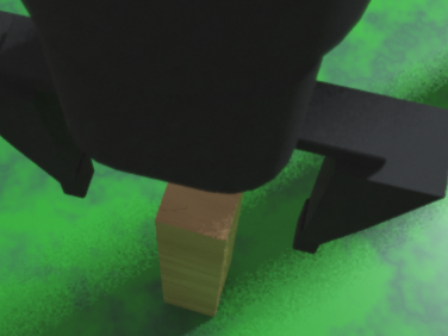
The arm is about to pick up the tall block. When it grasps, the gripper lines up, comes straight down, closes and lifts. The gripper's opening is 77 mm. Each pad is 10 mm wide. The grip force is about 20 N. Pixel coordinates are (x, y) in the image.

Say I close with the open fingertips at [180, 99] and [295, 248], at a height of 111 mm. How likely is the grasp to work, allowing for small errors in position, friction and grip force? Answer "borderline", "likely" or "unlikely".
unlikely
